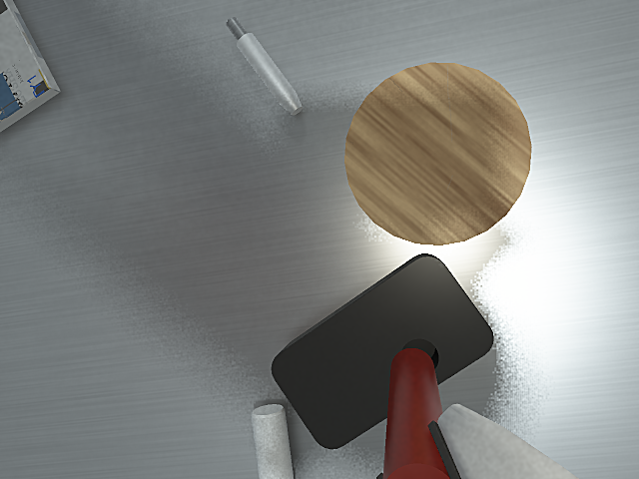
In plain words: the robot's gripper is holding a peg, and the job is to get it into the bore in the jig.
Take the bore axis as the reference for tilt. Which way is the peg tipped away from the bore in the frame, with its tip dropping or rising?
rising
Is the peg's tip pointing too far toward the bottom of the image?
No
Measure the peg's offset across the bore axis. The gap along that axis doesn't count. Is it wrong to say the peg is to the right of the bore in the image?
Yes
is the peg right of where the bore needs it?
no
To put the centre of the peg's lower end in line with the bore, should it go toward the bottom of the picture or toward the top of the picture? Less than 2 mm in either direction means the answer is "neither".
Down
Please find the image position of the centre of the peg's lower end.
[412, 369]
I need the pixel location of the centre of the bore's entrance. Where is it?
[419, 357]
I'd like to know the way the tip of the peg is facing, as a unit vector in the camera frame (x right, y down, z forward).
[0.16, -0.08, 0.98]
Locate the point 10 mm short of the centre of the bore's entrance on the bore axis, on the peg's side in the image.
[420, 364]
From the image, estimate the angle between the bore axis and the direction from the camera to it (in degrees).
14°
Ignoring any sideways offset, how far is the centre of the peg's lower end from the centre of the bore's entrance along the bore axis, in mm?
Hard to tell when looking along the axis: roughly 12 to 33 mm. A look from the side would settle it.
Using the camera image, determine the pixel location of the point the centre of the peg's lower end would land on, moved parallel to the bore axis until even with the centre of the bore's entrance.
[410, 348]
